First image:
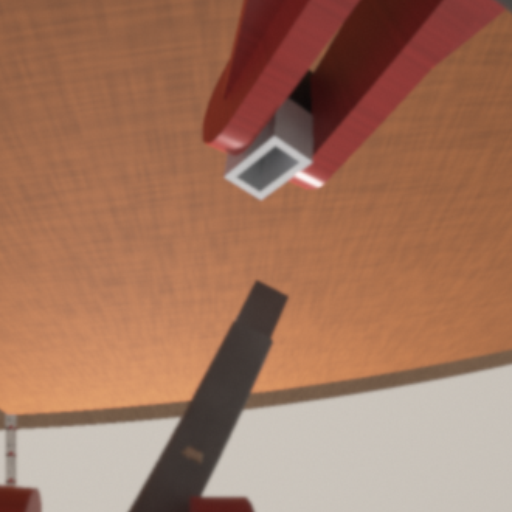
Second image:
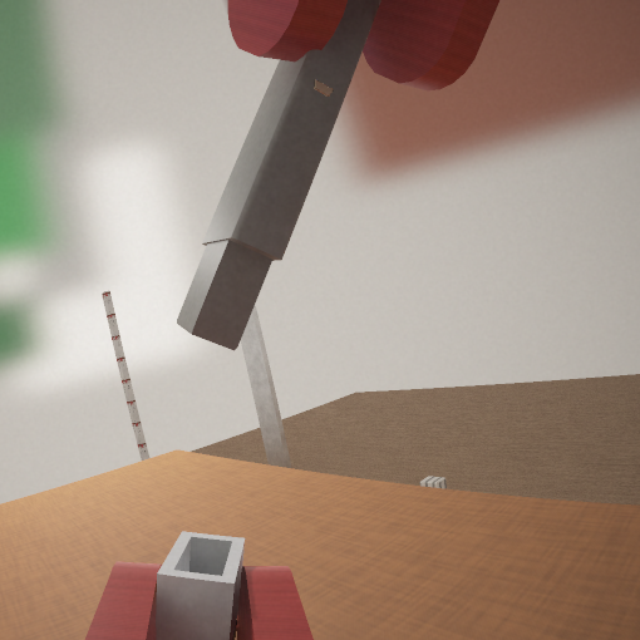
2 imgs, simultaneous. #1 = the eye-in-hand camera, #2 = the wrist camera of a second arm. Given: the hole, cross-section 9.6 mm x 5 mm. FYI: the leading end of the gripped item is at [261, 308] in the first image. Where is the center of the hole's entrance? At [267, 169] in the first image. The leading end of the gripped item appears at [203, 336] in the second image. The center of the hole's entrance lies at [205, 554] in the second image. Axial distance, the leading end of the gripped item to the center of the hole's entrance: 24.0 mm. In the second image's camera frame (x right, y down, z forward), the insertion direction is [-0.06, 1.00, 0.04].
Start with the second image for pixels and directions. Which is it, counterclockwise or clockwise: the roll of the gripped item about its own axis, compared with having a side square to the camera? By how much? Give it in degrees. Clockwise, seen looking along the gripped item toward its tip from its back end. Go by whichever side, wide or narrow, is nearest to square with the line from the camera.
Counterclockwise, 14°
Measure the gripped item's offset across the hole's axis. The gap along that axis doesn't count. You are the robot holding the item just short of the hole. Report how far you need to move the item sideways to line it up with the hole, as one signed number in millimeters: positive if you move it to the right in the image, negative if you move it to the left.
+2 mm
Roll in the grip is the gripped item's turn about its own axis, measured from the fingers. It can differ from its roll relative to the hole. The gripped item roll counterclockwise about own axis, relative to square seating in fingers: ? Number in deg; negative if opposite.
-9
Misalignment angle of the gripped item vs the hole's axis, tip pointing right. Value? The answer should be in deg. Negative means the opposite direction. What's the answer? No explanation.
-18
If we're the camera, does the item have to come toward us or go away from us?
toward us
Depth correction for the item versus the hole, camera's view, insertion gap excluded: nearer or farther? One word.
nearer
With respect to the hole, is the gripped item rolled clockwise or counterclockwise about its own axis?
Counterclockwise
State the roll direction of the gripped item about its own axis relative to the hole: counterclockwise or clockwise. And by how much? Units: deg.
Counterclockwise, 23°
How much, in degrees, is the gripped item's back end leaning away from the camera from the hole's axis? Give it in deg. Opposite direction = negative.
-4
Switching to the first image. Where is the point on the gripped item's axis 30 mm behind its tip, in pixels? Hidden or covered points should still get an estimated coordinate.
[165, 497]
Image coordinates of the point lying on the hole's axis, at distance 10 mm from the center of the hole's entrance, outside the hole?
[263, 219]
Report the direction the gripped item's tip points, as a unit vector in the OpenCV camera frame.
[0.47, -0.60, 0.65]
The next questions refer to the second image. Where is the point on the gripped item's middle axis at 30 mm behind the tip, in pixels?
[303, 90]
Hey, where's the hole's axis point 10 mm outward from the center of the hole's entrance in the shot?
[210, 469]
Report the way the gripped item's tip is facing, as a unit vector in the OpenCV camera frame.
[-0.37, 0.92, 0.11]
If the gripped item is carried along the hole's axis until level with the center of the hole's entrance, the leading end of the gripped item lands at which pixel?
[190, 550]
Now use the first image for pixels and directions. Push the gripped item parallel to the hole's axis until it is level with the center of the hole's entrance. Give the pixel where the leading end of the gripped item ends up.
[273, 177]
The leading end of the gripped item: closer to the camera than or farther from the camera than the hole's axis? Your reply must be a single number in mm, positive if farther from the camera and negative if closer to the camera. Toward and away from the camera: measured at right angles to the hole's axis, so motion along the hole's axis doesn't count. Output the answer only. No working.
2
